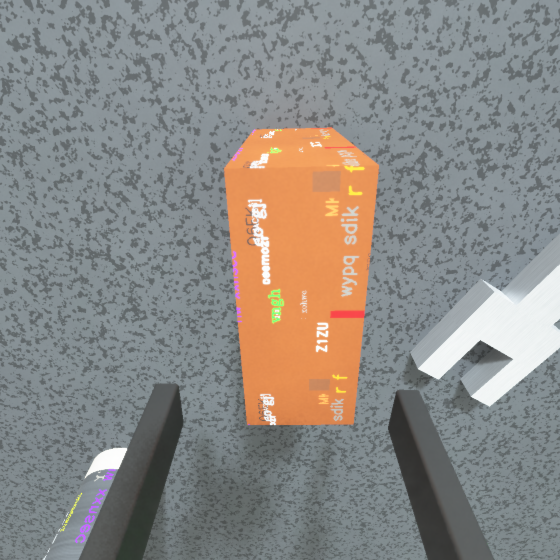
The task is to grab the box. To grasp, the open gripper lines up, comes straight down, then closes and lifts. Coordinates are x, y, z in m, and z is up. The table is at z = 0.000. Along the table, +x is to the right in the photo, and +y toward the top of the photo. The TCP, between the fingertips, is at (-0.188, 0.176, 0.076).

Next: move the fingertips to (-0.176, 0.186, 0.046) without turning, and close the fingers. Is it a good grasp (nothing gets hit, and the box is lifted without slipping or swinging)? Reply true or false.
true

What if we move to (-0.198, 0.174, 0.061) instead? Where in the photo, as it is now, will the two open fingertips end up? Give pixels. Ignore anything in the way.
(166, 374) and (353, 379)

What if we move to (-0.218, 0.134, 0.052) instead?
(140, 430) and (297, 435)

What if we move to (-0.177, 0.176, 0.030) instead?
(232, 324) and (389, 328)

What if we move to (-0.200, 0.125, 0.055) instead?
(182, 450) and (338, 454)

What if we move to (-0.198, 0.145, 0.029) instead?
(194, 376) and (337, 379)

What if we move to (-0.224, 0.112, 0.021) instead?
(156, 411) and (283, 415)

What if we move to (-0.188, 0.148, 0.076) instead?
(191, 459) and (380, 464)

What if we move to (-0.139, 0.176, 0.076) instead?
(331, 405) and (541, 410)
